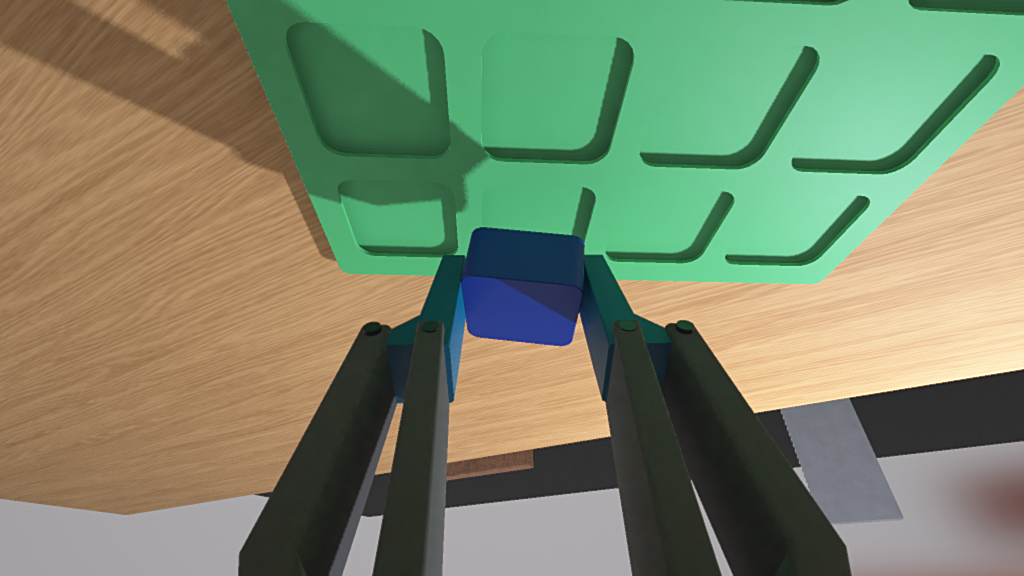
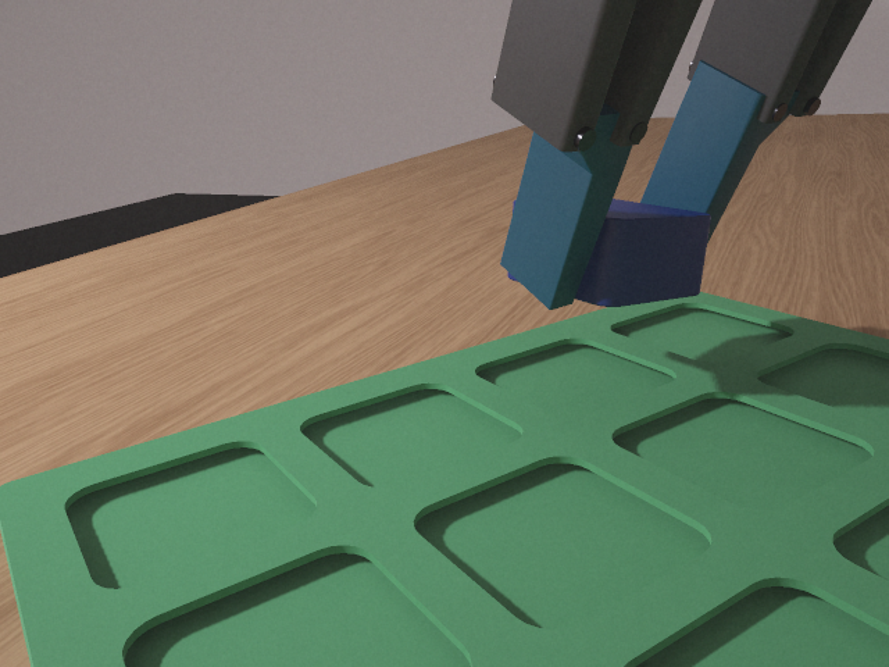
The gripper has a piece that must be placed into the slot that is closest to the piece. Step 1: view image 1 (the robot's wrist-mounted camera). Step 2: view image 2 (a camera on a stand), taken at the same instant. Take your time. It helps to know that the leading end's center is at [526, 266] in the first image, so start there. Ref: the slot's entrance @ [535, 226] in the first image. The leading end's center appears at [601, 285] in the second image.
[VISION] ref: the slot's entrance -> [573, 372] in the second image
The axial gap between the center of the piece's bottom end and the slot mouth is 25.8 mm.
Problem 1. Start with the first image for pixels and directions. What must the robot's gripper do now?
Swing the piece's back end 7° to the right, pivoting on its leading end. Twist it 3° clockwise, as seen from its back end. Shift the piece 4.3 mm to the right and 6.3 mm away from the viewer. Then slide it straight in.
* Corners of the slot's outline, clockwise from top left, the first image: [481, 183], [599, 187], [579, 260], [482, 258]
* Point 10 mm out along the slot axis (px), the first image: [536, 244]
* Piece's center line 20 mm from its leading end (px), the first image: [520, 311]
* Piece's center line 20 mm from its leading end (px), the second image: [610, 211]
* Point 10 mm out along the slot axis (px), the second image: [573, 339]
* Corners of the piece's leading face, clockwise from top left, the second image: [499, 276], [597, 267], [707, 294], [607, 309]
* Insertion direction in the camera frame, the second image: [0.05, 0.94, 0.33]
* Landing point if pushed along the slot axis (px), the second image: [600, 373]
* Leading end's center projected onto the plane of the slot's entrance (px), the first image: [524, 216]

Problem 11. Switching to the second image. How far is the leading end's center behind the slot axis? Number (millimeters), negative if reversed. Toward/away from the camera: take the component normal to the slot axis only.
-0.7
